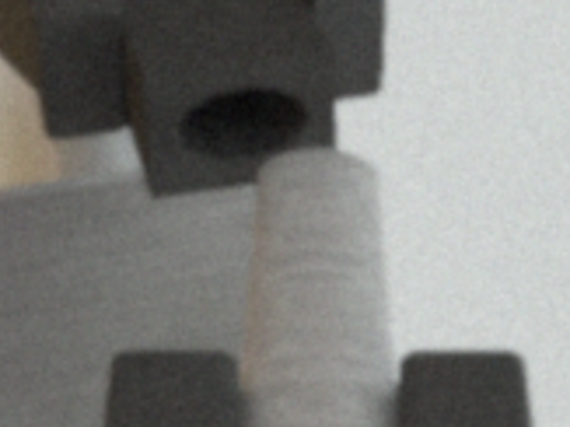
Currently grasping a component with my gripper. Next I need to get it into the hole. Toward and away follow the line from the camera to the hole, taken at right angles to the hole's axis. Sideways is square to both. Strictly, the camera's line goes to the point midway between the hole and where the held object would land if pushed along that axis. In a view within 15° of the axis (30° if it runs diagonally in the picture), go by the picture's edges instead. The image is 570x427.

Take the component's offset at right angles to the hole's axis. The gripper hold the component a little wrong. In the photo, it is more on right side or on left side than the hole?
Right side
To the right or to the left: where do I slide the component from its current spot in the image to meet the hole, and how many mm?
To the left, 3.3 mm
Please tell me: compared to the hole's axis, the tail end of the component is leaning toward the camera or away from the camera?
Toward
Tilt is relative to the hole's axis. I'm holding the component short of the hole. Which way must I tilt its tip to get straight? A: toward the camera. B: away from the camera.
A
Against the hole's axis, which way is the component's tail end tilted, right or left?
Left
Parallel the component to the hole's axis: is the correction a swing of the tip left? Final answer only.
Yes
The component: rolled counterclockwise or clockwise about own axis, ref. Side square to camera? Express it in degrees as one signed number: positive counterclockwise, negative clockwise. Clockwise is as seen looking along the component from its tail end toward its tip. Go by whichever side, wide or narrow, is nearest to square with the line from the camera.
0
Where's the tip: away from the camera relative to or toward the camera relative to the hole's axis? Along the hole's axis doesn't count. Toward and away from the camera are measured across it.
Away
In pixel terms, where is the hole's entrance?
[243, 125]
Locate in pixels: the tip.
[319, 178]
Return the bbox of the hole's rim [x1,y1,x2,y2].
[178, 90, 306, 161]
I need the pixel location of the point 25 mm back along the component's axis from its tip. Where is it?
[318, 378]
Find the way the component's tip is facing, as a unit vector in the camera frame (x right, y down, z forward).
[0.00, -0.32, 0.95]
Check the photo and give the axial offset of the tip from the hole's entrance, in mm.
8.0 mm
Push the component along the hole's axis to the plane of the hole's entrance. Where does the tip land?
[292, 128]
